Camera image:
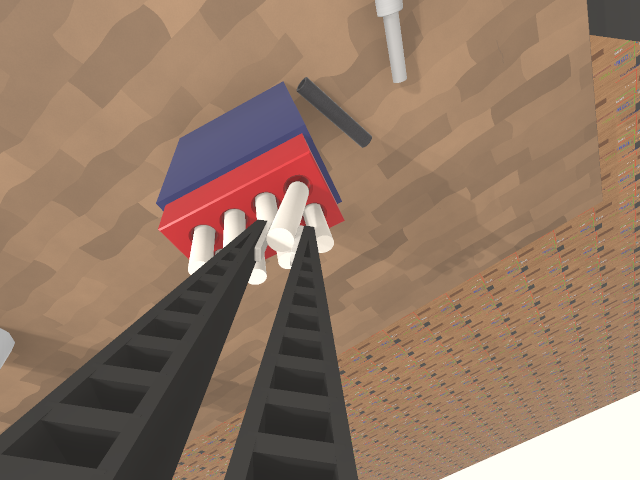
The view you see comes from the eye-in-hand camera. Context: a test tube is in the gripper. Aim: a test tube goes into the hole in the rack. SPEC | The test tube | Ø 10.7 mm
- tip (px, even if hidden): (298, 190)
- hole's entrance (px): (298, 188)
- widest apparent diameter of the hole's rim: 26 px
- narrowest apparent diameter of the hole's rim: 23 px
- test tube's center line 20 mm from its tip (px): (292, 208)
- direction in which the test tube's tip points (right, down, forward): [0.09, -0.52, 0.85]
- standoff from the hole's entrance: 3 mm
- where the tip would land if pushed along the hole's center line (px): (297, 187)

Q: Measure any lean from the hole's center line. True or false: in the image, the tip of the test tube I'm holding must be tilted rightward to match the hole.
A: False

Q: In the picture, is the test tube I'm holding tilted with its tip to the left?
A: No

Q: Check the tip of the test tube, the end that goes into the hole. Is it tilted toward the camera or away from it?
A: Away from it

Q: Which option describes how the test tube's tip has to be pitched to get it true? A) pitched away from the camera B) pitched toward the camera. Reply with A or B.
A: B
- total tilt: 18 degrees
